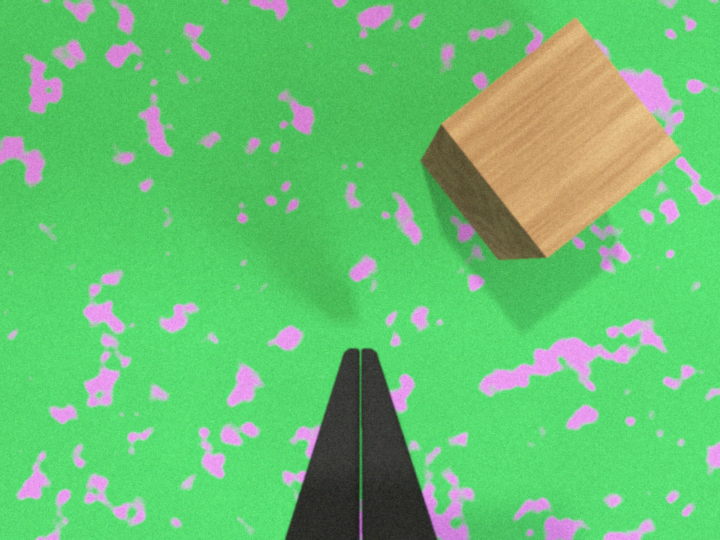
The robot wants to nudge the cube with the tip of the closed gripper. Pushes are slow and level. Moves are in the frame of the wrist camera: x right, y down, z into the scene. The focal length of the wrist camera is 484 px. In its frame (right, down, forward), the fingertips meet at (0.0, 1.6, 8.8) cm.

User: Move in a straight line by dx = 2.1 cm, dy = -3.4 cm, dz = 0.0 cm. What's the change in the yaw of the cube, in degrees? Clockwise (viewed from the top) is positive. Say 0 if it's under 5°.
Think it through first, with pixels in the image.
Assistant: The push goes from (360, 355) to (476, 165).
In the image, it goes mostly up.
The center of mass is at (531, 157). Projected to the push's height, it's at (521, 163).
The push's line passes left of the center of mass.
Pushing up, left of the center of mass, turns it clockwise.
Answer: 15

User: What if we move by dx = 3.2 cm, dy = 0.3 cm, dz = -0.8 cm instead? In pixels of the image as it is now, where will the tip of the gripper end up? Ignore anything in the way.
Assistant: (557, 380)

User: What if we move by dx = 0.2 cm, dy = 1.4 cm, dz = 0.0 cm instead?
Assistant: (372, 431)

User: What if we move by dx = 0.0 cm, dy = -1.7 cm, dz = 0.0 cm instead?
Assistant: (360, 264)

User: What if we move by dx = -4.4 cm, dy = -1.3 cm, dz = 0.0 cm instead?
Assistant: (116, 286)
